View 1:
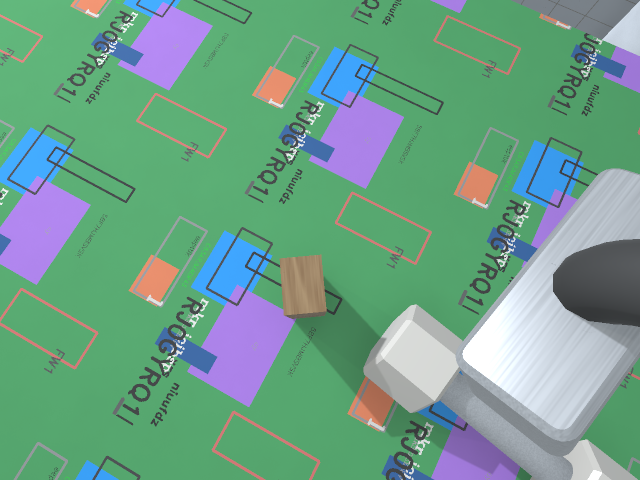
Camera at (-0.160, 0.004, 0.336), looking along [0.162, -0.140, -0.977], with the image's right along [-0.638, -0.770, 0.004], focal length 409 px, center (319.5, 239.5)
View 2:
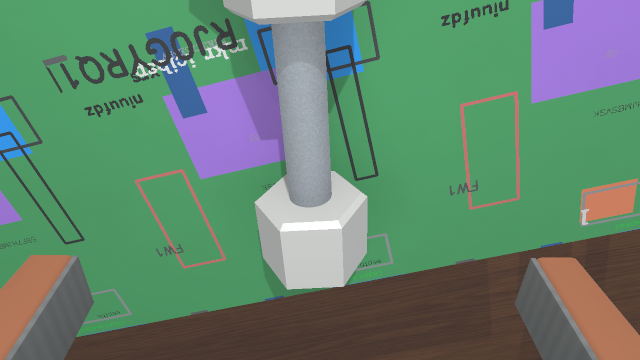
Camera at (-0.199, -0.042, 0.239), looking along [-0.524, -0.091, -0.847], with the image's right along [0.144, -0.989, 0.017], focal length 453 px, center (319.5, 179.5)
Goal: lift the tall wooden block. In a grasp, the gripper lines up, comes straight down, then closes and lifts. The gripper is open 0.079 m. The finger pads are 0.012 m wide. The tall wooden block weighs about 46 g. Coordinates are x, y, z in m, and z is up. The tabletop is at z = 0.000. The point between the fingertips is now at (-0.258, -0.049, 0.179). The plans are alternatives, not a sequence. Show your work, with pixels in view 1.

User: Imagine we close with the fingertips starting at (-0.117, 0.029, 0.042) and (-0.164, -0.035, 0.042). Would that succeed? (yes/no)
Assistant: Open fingertips: (251, 304) and (362, 298)
Their height above the table: 0.042 m
Way in: clear.
The fingers overlap it by 0.041 m from their tips.
Width at the pads: 0.026 m
Once gripped, the pads press on it head-on.
Weight: about 46 g
Center of mass: (304, 290), 0.008 m horizontally from the middle of where it's gripped
The pads can hold that.
Answer: yes

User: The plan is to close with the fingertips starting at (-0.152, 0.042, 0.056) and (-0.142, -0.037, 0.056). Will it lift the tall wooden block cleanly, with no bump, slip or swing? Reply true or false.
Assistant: Open fingertips: (265, 357) and (346, 270)
Their height above the table: 0.056 m
Way in: clear.
The fingers overlap it by 0.027 m from their tips.
They meet a corner or a slope.
That's too steep for friction to hold.
Answer: false

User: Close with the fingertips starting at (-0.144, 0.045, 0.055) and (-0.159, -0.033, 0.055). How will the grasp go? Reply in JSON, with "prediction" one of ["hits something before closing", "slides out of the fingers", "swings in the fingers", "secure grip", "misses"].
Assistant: Open fingertips: (254, 351) and (357, 293)
Their height above the table: 0.055 m
Way in: clear.
The fingers overlap it by 0.028 m from their tips.
They meet a corner or a slope.
That's too steep for friction to hold.
Answer: {"prediction": "slides out of the fingers"}

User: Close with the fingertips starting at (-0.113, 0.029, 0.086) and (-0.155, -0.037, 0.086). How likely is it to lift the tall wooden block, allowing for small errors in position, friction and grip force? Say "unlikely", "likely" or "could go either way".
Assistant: Open fingertips: (235, 295) and (364, 279)
Their height above the table: 0.086 m
Way in: clear.
Between the pads: nothing. They close 0.003 m short of it.
Answer: unlikely

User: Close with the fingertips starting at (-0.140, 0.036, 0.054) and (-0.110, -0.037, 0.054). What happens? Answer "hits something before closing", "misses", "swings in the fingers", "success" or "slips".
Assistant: Open fingertips: (261, 337) and (316, 236)
Their height above the table: 0.054 m
Way in: clear.
The fingers overlap it by 0.029 m from their tips.
They meet a corner or a slope.
That's too steep for friction to hold.
Answer: slips

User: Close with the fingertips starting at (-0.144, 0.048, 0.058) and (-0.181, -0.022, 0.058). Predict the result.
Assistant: Open fingertips: (250, 354) and (368, 329)
Their height above the table: 0.058 m
Way in: clear.
Between the pads: nothing. They close 0.010 m to the side of it.
Answer: The fingers miss it, and close on air.
